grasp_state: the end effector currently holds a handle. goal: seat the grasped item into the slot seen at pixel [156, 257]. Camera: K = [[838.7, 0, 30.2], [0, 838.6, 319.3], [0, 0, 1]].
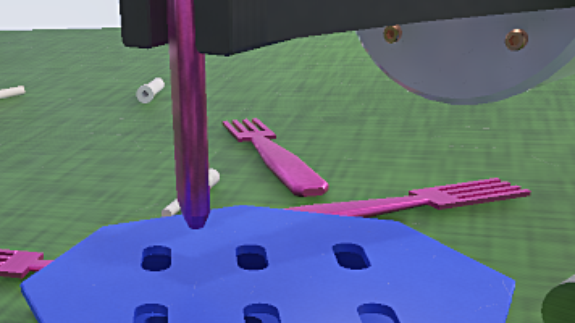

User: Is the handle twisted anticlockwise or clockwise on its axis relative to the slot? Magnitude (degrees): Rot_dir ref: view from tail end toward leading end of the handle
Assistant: Anticlockwise, 11 degrees
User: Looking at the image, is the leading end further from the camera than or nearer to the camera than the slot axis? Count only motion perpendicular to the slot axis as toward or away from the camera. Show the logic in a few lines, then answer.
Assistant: Leading end at (194, 222), slot at (156, 257)
Gap along the axis ≈ 11.7 mm
Pushed straight in, it lands at (193, 270)
Its miss has a component of 13.5 px nearer to the camera
Scale that way ≈ 1.64 px/mm
Offset = 13.5 / 1.64 = 8.2 mm
Final answer: Nearer
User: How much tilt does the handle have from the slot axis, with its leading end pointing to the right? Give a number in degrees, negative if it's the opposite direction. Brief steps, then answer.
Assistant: Leading end at (194, 222)
30 mm back along its center line: (187, 85)
If it were straight, that would be at (194, 84)
The difference has a component of 6.9 px to the left
At about 4.94 px/mm, that's 6.9 / 4.94 = 1.4 mm
Its tail end leans asin(1.4 / 30) = 3° that way, so its leading end points to the right
Final answer: +3
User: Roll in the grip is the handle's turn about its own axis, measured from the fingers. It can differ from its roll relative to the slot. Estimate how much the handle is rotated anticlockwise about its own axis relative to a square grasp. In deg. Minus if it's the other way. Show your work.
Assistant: Across its leading end, its midline runs from (186, 223) to (201, 221)
Square in the fingers, that would run from (188, 224) to (199, 220)
So it's rolled about 31° clockwise
Final answer: -31
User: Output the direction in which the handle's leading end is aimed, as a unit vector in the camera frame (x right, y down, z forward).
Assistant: [0.13, 0.89, 0.45]
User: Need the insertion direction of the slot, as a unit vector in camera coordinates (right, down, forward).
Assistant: [0.08, 0.90, 0.43]
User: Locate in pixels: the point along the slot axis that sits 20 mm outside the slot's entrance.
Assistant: (155, 176)
